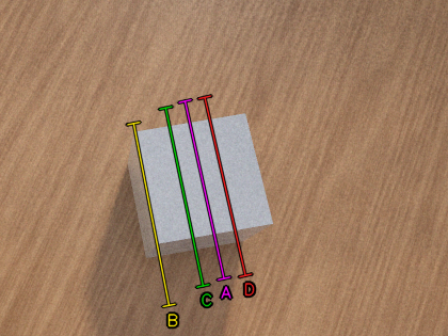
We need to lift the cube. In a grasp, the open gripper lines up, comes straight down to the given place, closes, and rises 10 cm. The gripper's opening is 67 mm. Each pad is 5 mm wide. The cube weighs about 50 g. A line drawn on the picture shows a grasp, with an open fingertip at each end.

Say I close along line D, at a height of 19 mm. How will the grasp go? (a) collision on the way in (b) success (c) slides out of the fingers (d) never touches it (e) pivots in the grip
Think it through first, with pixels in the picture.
Open fingertips: (204, 97) and (245, 275)
Way in: clear.
The fingers overlap it by 19 mm from their tips.
Width at the pads: 37 mm
Once gripped, the pads press on it head-on.
Weight: about 50 g
Center of mass: (192, 190), 12 mm horizontally from the middle of where it's gripped
The pads can hold that.
Answer: b
